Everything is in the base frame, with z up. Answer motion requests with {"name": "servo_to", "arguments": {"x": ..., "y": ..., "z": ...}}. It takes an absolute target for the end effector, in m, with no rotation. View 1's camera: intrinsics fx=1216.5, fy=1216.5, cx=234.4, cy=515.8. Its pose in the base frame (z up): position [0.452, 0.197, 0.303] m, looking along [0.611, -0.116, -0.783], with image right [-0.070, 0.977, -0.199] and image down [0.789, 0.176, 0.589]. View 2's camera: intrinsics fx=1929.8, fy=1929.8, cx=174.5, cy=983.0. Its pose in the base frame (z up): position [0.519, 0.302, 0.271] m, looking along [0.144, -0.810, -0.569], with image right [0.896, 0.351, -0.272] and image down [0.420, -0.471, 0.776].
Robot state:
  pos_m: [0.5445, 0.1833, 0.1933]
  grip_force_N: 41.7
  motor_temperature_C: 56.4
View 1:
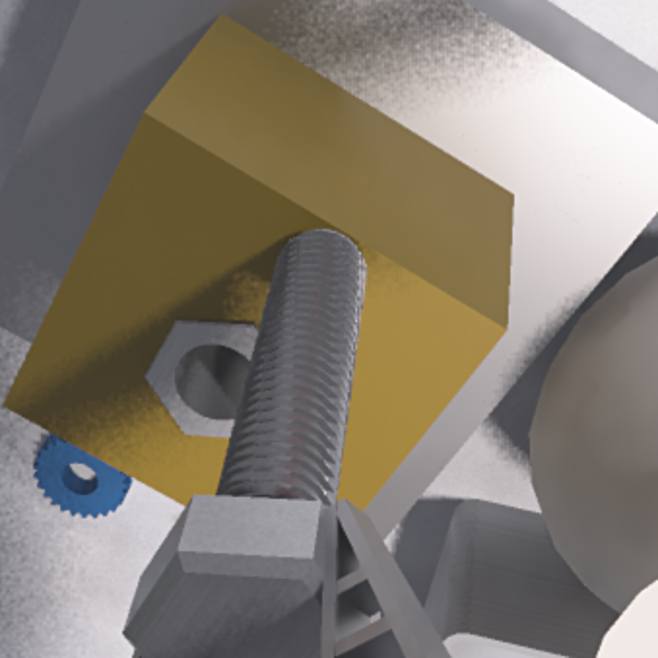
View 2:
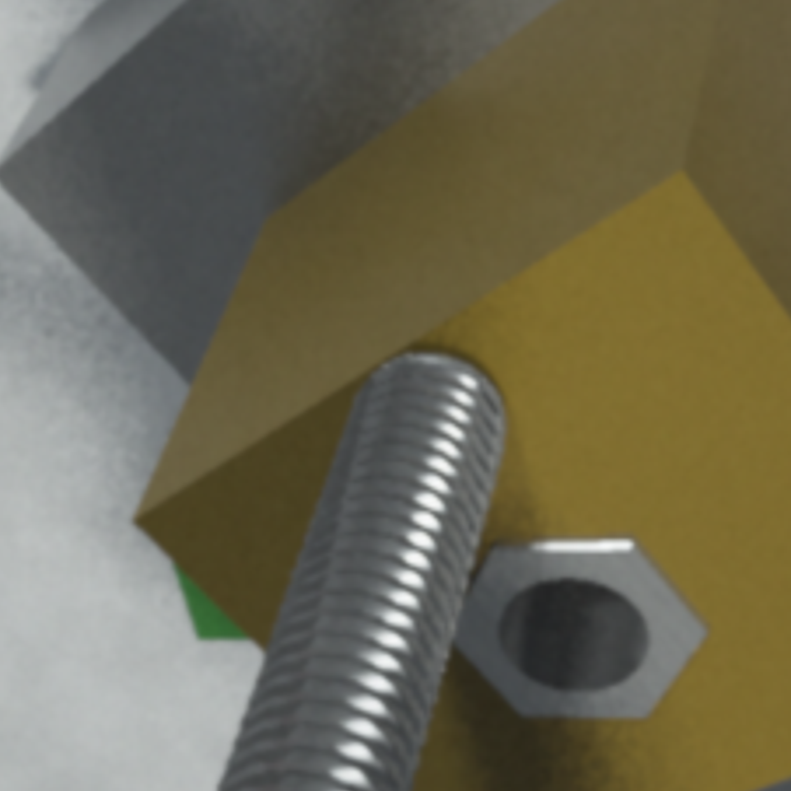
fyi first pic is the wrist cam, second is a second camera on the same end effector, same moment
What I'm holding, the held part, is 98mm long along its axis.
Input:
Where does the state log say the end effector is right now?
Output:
[0.5445, 0.1833, 0.1933]

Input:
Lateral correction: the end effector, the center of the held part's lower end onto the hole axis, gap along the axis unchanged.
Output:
{"name": "servo_to", "arguments": {"x": 0.5712, "y": 0.1662, "z": 0.1933}}

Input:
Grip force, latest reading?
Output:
41.7 N
